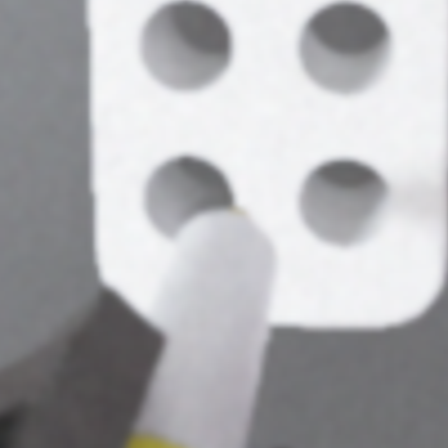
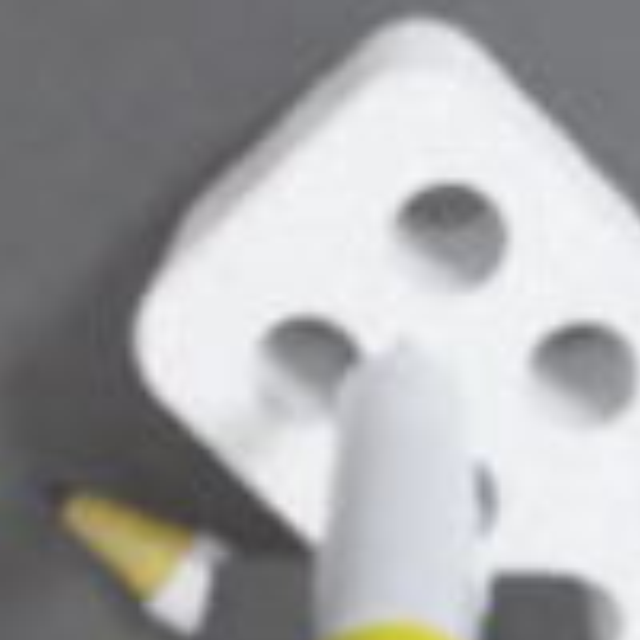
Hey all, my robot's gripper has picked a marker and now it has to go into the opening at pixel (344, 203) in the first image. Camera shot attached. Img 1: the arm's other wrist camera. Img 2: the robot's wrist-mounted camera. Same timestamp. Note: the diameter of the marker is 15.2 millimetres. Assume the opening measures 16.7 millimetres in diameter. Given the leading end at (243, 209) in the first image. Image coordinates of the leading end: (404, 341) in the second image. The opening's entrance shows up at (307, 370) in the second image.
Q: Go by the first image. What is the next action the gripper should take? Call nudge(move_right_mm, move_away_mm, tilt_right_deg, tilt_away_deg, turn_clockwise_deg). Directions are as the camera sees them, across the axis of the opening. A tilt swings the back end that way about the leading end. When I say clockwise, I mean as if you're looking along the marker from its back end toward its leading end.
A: nudge(16.0, -0.1, 0, 0, 0)
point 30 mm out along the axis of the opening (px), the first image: (340, 258)
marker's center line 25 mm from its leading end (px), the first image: (227, 258)
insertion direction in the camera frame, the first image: [-0.03, -0.17, 0.99]
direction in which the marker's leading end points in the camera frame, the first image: [-0.03, -0.17, 0.99]
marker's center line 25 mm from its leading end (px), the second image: (402, 404)
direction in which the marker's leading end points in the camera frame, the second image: [0.04, -0.34, 0.94]
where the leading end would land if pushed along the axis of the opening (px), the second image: (405, 308)
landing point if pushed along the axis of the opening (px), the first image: (251, 184)
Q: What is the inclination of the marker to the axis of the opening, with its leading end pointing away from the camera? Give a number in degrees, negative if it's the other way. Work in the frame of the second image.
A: 0
